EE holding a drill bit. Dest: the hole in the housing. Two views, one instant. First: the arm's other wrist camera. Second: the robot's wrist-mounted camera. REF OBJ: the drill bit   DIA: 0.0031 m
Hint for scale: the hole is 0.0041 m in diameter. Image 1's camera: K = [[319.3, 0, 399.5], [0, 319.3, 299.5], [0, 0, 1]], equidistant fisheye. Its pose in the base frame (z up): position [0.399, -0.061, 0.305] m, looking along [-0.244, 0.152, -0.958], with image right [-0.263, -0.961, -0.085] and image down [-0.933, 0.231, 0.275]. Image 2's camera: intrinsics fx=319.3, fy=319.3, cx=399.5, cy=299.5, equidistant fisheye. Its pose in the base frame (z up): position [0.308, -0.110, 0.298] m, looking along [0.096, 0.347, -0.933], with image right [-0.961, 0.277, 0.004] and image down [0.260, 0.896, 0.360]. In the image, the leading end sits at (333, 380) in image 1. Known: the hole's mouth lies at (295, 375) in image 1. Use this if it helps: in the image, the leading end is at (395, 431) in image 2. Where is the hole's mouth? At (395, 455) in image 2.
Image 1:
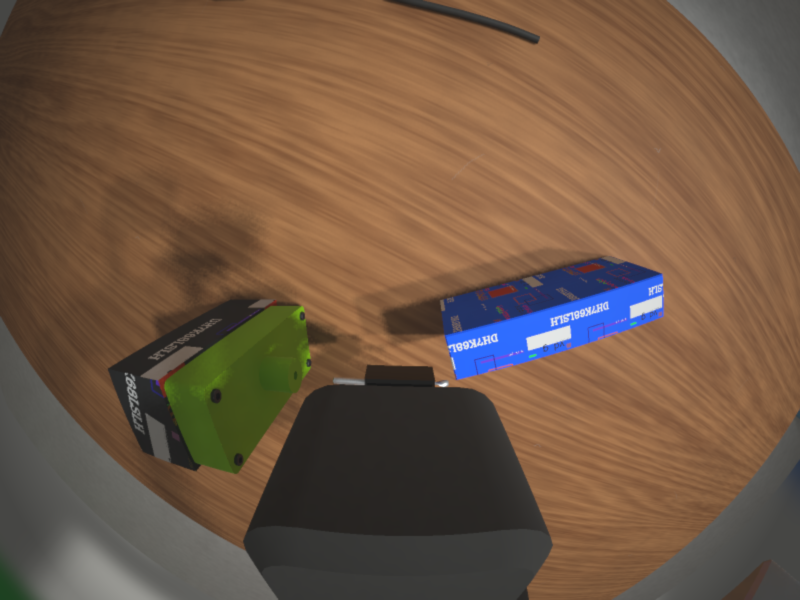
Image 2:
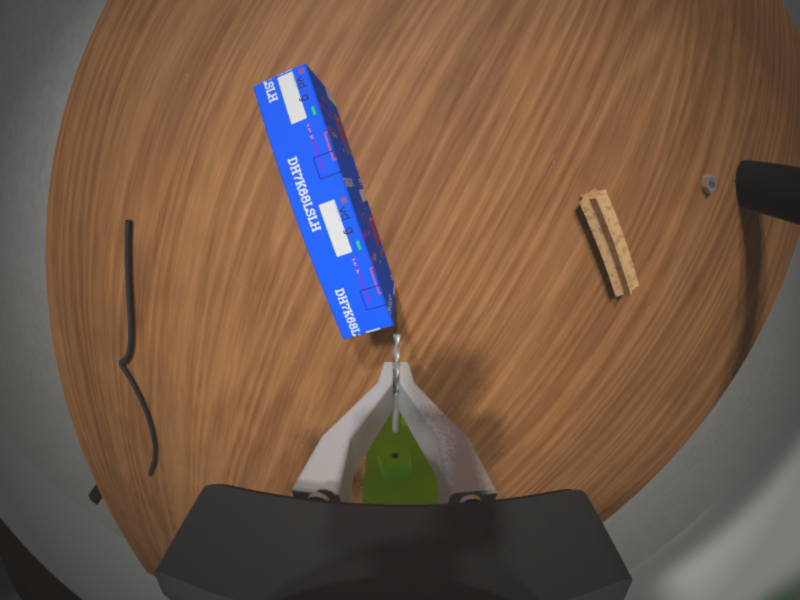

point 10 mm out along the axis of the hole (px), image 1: (315, 377)
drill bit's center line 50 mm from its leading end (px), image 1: (446, 383)
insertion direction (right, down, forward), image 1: [-1.00, 0.00, 0.09]
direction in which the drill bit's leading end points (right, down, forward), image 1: [-1.00, -0.03, -0.01]
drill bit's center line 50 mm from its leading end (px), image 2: (396, 336)
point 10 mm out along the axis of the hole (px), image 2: (394, 442)
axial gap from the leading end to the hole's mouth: 18.4 mm
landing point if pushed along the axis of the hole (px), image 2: (397, 455)
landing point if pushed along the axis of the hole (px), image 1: (295, 377)

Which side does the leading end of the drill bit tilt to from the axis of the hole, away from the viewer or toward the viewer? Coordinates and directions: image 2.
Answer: toward

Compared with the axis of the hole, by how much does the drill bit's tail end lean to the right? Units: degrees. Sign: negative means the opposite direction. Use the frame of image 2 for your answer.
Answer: 4

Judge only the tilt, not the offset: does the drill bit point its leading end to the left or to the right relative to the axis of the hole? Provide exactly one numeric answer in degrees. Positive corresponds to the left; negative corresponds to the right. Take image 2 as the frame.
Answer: 4

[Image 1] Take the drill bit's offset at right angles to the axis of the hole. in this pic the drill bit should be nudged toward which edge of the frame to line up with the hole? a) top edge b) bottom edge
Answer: a
